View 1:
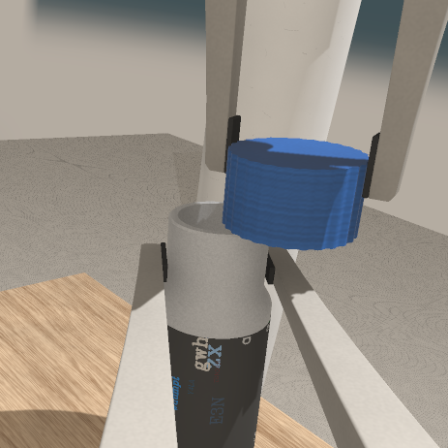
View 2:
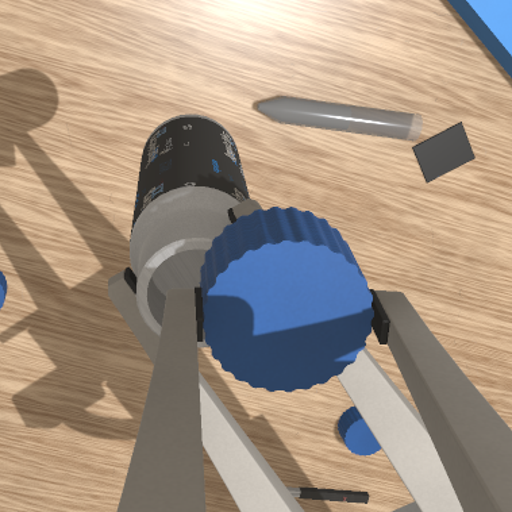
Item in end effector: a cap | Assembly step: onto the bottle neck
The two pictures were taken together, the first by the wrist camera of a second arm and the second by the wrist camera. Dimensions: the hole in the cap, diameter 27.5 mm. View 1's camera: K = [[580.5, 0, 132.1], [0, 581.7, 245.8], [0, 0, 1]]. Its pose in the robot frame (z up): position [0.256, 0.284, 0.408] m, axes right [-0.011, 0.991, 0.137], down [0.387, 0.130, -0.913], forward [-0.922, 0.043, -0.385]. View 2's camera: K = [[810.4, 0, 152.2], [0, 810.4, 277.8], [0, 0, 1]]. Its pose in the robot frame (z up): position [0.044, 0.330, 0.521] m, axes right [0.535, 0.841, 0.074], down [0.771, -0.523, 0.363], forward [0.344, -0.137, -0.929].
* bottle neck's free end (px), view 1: [219, 216]
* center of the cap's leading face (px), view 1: [288, 225]
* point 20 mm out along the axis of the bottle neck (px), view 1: [225, 140]
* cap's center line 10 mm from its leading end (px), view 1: [293, 186]
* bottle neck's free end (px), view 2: [197, 295]
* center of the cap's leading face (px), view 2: [276, 279]
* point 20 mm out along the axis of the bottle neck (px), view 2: [199, 340]
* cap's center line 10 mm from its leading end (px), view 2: [282, 299]
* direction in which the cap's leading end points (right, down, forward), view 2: [0.03, -0.42, 0.91]
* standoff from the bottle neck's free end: 0.1 mm
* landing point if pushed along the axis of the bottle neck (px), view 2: [276, 279]
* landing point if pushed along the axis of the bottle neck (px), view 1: [288, 225]

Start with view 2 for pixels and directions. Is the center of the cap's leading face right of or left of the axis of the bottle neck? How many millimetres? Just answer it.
17.4 mm right

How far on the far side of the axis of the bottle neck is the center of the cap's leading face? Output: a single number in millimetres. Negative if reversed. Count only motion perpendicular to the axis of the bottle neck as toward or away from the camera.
-1.0

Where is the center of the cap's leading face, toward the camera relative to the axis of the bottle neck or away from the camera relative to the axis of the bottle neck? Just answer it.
toward

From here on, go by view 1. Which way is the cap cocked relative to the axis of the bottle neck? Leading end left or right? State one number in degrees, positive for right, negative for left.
0
